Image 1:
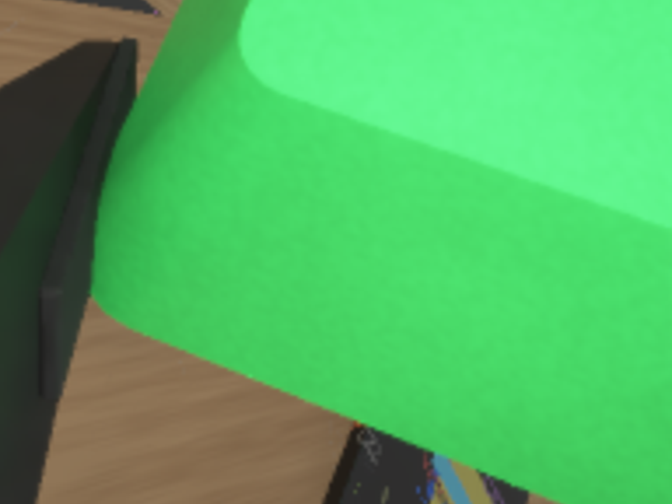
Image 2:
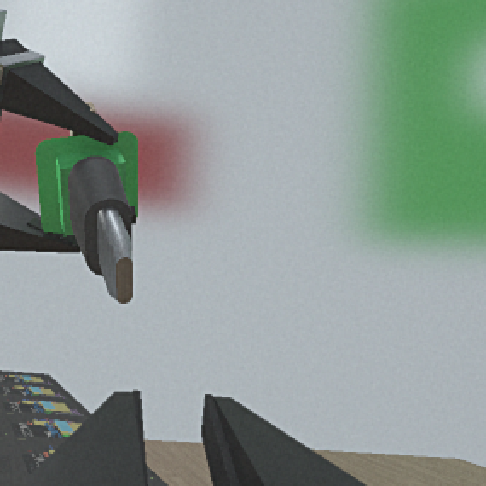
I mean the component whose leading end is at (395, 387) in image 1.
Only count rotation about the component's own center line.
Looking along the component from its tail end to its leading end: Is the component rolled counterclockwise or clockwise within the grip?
clockwise

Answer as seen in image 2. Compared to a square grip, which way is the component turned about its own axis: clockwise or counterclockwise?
counterclockwise
